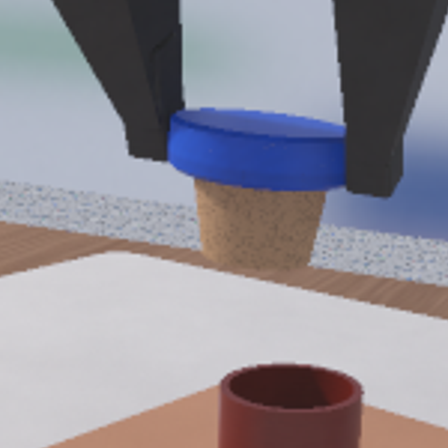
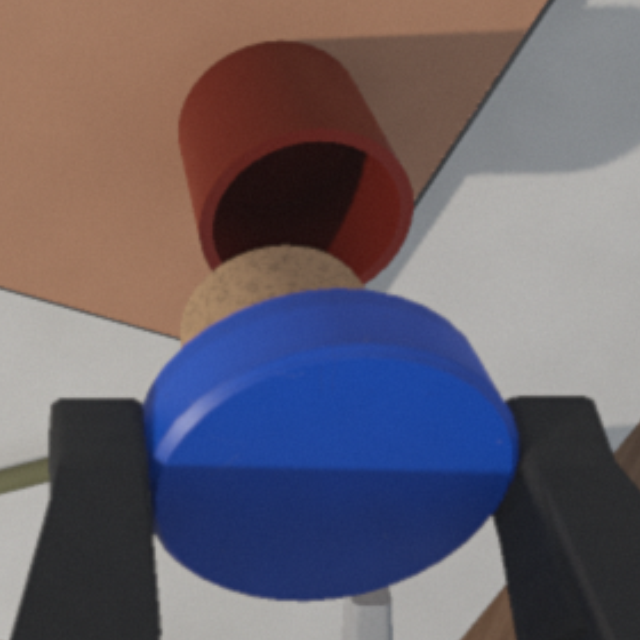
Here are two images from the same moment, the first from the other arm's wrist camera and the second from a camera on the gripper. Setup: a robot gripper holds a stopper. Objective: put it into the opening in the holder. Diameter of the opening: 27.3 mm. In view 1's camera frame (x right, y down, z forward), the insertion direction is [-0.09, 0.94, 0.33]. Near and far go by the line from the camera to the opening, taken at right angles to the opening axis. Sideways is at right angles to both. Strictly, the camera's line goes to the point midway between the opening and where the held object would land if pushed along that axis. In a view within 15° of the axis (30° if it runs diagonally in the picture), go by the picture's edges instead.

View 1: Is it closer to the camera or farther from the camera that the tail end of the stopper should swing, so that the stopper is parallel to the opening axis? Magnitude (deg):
1 degree farther

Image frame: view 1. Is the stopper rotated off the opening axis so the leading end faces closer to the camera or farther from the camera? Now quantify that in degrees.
1 degree farther

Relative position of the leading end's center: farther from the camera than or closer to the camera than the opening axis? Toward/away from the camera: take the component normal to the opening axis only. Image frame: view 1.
farther

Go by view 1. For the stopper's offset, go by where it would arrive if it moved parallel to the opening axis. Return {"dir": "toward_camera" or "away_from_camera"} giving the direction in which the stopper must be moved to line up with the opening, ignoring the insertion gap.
{"dir": "toward_camera"}

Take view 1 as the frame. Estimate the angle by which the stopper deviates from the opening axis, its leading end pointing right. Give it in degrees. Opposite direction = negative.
-2

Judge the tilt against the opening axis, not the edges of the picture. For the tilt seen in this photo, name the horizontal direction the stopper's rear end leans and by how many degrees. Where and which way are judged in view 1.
Right, 2°
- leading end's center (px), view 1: (256, 256)
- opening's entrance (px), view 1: (292, 386)
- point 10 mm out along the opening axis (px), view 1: (294, 342)
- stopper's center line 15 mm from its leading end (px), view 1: (261, 186)
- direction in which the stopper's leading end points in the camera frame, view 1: [-0.12, 0.93, 0.34]
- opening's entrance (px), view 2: (305, 223)
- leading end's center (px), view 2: (272, 321)
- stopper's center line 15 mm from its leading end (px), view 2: (300, 404)
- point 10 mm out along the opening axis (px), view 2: (319, 261)
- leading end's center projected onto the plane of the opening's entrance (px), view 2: (239, 206)
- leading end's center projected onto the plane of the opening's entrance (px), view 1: (252, 376)
